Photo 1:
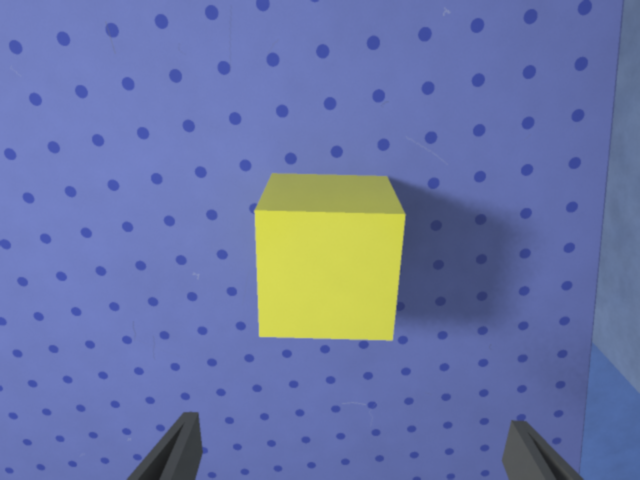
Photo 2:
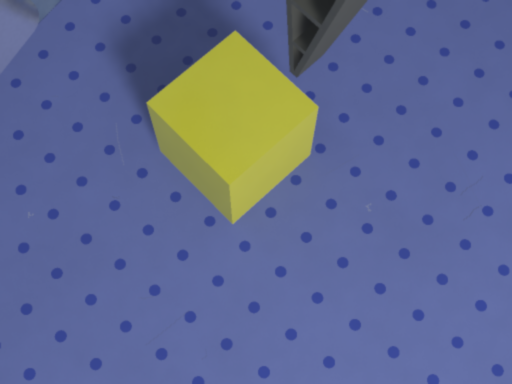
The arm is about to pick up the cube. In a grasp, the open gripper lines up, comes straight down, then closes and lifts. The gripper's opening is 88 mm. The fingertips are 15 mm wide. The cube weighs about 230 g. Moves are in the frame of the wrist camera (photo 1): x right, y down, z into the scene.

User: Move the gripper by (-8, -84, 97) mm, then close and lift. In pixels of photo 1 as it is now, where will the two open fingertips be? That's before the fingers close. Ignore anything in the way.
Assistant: (236, 183) and (410, 187)

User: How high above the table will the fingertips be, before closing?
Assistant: 22 mm

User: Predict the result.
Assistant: It's held firmly, and lifts cleanly.

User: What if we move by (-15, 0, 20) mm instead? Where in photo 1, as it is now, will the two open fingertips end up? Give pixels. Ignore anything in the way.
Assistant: (173, 407) and (437, 414)

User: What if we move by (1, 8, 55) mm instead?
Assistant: (238, 394) and (452, 400)

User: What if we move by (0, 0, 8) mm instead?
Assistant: (207, 421) and (495, 429)

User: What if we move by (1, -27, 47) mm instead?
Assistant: (234, 312) and (457, 318)

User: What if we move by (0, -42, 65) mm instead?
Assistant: (240, 271) and (443, 276)

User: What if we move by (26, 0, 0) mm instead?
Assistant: (290, 432) and (596, 440)

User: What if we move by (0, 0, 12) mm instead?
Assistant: (210, 416) and (490, 424)
